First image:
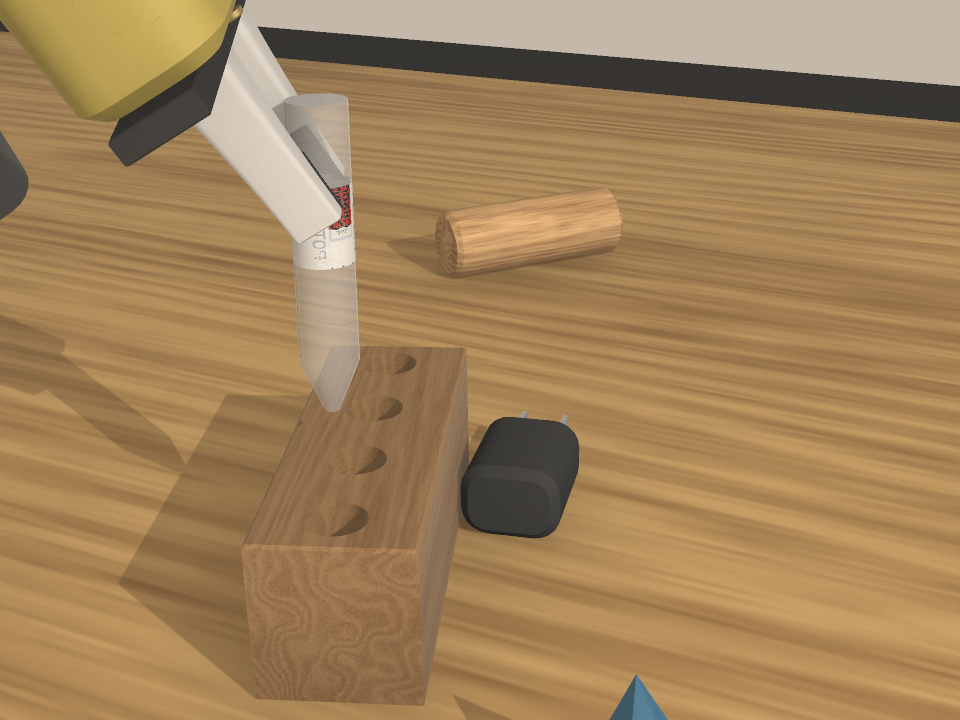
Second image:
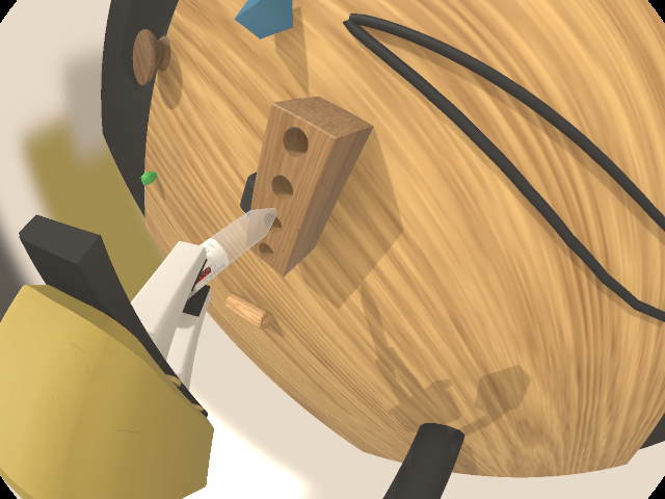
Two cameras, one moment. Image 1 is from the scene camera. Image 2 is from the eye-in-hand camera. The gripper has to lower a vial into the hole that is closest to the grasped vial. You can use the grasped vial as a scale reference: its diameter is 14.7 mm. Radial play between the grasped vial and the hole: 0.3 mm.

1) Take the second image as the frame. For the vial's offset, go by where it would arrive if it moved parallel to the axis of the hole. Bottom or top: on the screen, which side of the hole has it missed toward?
bottom
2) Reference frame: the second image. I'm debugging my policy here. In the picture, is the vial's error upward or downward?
Downward
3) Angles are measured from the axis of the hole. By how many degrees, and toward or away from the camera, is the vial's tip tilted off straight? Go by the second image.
2 degrees, toward the camera.
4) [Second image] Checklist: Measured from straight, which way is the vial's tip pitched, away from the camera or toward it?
The tip is pitched 2° toward the camera.
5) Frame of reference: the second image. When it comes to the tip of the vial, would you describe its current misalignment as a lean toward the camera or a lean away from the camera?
Toward
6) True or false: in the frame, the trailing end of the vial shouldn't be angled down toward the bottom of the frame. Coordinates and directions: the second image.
True
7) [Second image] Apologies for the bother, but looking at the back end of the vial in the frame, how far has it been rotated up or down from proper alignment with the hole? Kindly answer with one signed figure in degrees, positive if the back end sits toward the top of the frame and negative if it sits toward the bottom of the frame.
-2°
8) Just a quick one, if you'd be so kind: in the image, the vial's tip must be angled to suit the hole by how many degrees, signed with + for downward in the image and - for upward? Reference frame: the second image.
+2°
